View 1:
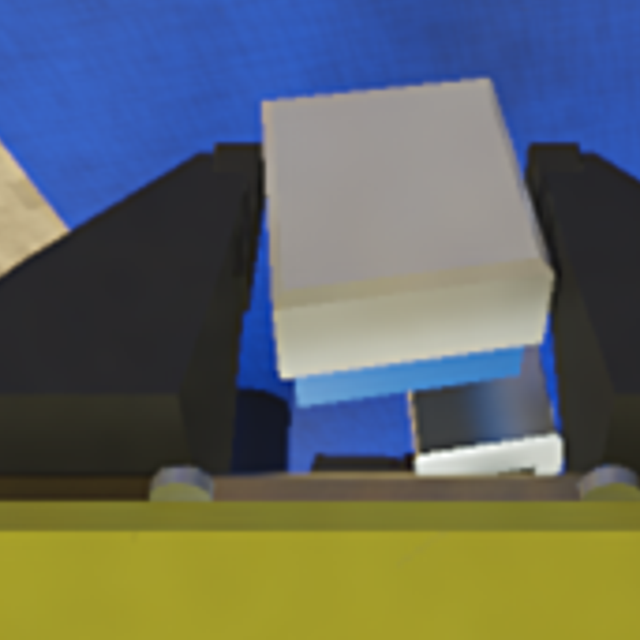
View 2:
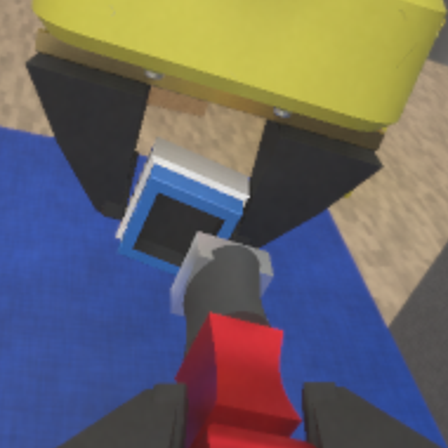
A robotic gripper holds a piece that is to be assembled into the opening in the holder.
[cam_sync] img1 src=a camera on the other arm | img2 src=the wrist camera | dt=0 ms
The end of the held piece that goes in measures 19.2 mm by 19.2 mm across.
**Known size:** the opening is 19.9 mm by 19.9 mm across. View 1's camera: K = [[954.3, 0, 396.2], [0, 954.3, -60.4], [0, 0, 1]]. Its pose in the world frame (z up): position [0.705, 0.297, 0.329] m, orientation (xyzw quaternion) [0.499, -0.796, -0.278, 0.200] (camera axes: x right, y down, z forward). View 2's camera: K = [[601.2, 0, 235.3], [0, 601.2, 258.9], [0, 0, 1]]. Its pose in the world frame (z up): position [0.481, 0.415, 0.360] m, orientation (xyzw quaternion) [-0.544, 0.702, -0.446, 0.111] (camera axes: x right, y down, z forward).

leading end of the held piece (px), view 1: (475, 378)
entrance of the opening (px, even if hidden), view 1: (393, 294)
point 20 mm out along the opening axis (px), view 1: (392, 376)
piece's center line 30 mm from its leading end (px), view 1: (485, 469)
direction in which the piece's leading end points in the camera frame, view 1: [-0.10, -0.77, -0.63]
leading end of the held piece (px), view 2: (218, 268)
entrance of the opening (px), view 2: (178, 234)
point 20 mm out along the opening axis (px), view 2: (171, 275)
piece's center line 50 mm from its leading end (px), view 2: (235, 431)
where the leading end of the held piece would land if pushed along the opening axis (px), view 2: (220, 236)
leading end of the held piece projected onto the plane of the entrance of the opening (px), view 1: (482, 313)

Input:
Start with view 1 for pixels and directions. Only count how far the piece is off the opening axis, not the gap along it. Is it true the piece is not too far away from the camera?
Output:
Yes

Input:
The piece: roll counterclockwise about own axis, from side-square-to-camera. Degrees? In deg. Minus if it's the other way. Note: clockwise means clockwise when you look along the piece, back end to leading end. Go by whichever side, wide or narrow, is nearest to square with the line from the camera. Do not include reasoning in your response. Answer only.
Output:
-4

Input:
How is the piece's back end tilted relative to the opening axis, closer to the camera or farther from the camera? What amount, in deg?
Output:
farther, 4°

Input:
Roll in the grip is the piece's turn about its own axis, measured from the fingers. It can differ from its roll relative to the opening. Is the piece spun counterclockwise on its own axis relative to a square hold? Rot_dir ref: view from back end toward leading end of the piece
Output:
no

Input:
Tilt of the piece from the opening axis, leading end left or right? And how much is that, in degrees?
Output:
left, 6°

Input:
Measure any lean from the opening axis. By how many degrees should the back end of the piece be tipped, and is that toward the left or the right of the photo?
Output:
6°, toward the left.

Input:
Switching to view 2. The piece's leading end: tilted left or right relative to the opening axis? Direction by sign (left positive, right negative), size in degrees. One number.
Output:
6

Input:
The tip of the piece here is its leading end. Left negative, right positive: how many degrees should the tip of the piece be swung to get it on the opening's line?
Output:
6°
